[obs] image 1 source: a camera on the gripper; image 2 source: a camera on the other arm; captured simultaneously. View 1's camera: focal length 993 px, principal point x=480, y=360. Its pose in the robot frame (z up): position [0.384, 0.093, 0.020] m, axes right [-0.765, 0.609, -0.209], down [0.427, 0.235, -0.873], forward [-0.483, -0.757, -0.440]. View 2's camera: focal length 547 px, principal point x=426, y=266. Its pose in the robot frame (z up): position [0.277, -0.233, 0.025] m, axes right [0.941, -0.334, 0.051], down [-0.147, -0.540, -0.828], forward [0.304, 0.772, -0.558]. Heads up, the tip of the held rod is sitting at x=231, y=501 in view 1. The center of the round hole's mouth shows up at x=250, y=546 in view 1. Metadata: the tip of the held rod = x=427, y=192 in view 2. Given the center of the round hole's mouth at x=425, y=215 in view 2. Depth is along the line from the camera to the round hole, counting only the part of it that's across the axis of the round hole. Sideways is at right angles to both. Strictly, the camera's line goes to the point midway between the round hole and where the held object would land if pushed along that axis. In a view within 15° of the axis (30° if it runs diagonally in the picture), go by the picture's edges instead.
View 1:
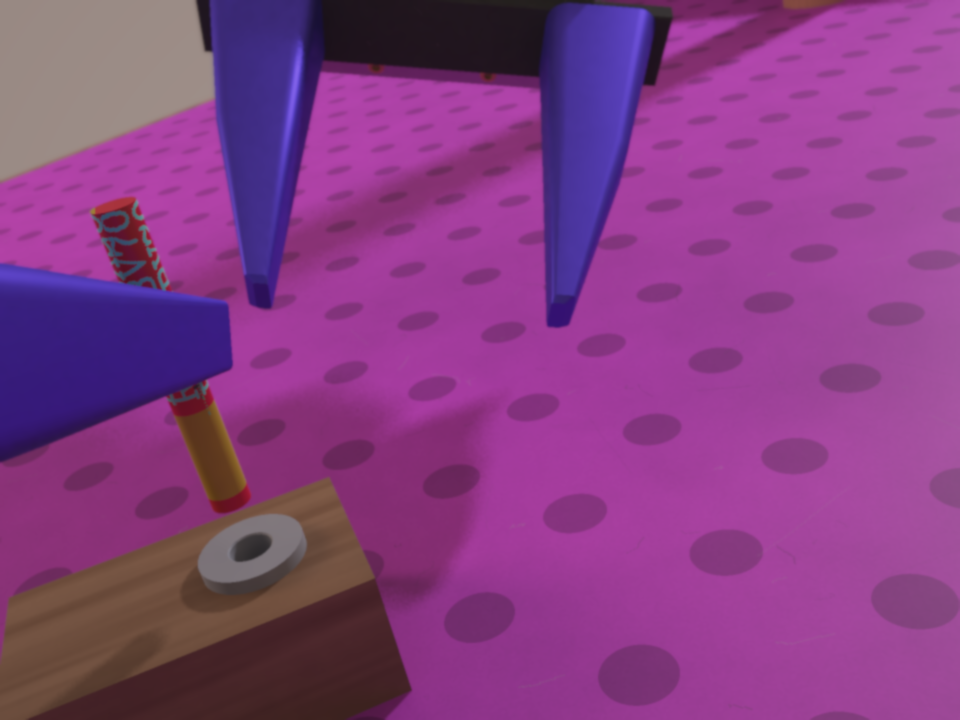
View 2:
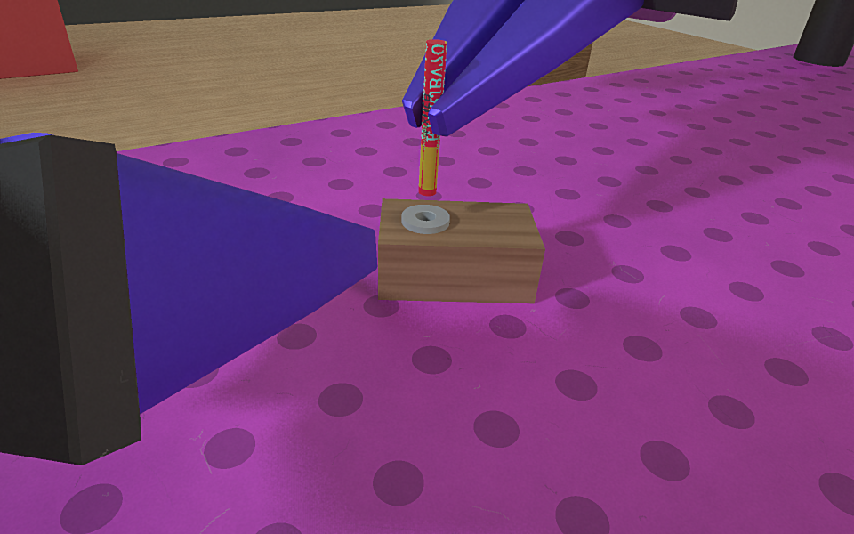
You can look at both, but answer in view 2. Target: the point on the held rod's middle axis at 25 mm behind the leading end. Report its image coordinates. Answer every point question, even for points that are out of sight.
x=431, y=128
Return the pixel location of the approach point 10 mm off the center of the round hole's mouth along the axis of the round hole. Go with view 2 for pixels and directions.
x=427, y=192
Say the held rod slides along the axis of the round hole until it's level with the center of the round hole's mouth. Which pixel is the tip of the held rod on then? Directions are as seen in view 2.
x=426, y=215
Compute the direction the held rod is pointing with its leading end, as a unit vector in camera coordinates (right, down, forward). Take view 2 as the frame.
[-0.06, 0.83, 0.56]
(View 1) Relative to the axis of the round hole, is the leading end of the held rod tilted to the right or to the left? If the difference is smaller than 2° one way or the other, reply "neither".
neither
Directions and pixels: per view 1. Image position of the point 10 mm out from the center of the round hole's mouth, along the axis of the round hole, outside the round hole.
x=232, y=500
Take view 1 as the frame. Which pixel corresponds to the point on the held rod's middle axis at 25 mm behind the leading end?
x=181, y=375
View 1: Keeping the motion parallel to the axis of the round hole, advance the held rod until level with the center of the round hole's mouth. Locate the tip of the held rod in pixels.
x=249, y=547
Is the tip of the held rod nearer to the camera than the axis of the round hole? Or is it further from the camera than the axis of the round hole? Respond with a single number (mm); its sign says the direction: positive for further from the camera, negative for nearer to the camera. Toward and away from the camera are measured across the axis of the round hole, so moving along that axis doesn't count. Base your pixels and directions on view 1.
0
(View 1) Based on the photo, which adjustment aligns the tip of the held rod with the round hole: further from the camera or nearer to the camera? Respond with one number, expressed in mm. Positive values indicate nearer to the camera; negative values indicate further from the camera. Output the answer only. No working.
0
